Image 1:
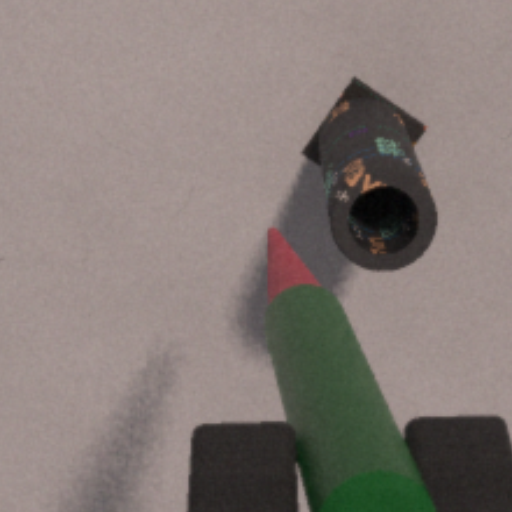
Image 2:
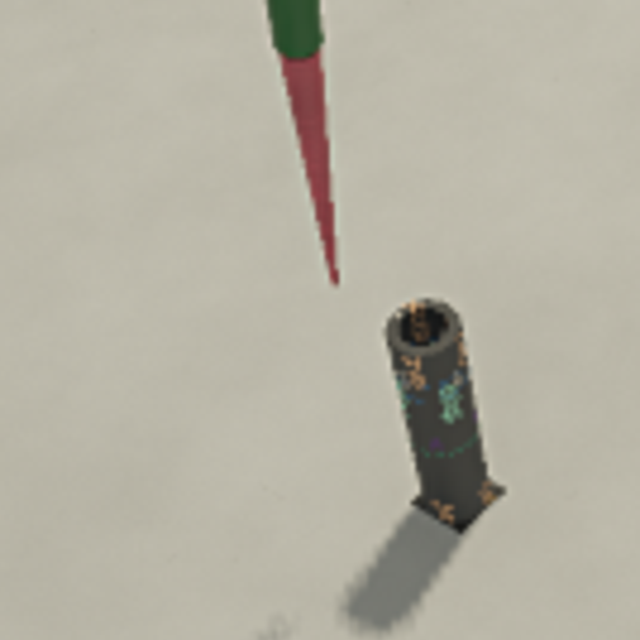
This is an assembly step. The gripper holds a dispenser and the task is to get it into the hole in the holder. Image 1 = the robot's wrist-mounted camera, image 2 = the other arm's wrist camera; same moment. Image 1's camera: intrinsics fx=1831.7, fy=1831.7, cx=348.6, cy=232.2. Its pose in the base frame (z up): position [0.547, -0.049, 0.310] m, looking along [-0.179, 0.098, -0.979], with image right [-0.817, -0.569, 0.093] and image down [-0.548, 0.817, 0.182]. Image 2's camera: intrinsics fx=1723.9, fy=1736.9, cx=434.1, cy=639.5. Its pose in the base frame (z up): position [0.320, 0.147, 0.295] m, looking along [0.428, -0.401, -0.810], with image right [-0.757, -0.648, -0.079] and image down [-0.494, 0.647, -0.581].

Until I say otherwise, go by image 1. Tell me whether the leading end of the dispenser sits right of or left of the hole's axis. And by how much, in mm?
Left, 16 mm
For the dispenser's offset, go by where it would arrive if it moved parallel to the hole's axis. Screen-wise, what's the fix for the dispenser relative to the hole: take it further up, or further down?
Take it further down on the screen.
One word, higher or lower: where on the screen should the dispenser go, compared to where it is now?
lower
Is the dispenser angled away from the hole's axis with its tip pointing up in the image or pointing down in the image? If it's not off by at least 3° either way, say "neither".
Down
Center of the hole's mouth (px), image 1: (383, 220)
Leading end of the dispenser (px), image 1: (272, 232)
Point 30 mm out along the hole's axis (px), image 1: (399, 278)
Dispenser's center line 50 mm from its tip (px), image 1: (302, 315)
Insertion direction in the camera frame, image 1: [-0.05, -0.25, 0.97]
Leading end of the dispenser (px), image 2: (335, 283)
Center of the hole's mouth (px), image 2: (422, 327)
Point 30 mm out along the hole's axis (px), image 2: (400, 215)
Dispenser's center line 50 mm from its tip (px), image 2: (301, 62)
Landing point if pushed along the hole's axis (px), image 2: (345, 324)
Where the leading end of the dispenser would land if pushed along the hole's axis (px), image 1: (272, 212)
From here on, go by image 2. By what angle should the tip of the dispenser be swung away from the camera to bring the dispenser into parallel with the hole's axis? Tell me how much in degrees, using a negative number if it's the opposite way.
3
